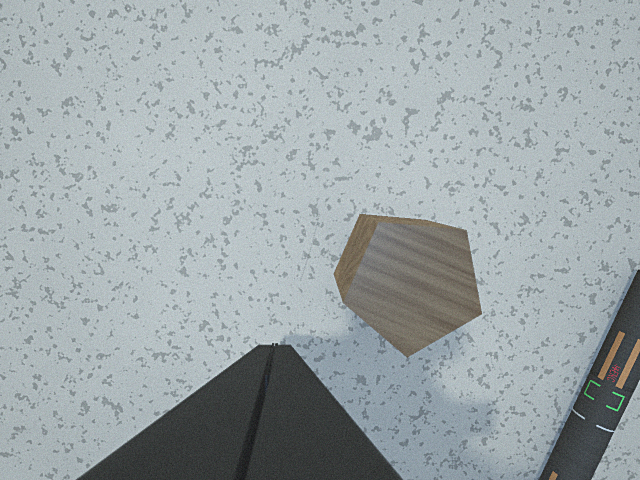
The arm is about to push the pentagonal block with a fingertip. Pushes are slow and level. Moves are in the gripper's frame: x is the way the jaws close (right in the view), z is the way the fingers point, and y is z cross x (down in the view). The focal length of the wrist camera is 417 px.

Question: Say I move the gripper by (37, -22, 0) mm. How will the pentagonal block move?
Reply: It slides along with almost no turn.

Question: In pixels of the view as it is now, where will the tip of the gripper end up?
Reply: (387, 296)

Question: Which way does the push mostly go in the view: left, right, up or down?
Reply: right

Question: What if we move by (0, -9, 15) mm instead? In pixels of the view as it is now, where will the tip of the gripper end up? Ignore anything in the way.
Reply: (278, 319)

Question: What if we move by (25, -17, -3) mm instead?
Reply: (352, 313)
